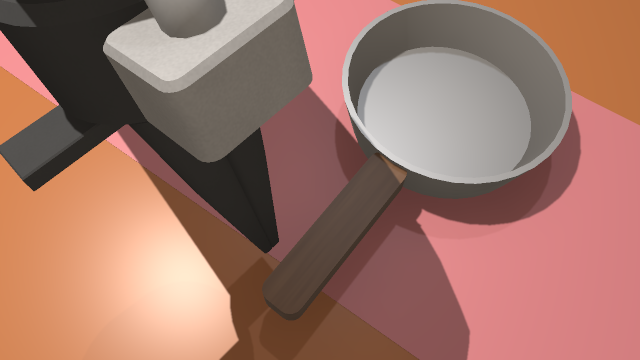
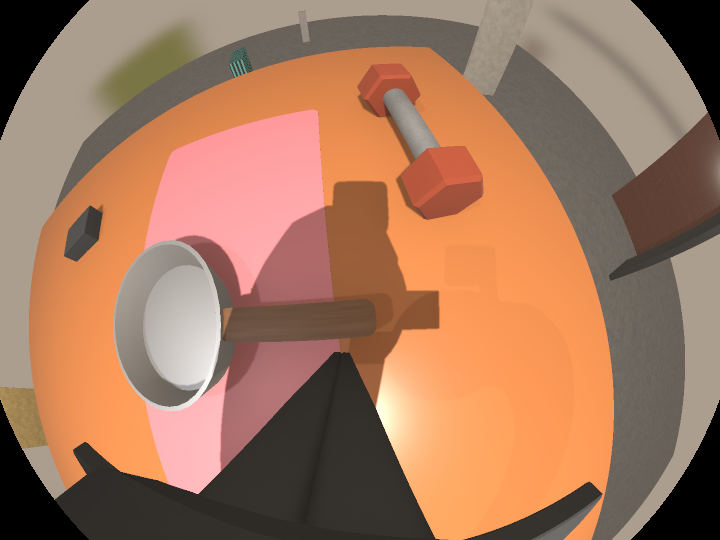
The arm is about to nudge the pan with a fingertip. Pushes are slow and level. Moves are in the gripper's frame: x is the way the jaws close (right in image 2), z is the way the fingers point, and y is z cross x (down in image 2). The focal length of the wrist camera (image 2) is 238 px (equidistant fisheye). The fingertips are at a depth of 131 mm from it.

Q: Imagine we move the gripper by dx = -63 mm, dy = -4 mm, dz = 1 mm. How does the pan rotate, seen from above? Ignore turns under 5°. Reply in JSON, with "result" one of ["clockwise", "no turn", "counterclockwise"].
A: {"result": "no turn"}

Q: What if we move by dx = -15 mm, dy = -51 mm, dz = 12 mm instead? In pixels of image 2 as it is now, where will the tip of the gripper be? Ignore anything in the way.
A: (318, 270)

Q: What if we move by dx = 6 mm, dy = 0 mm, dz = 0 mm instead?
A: (351, 358)
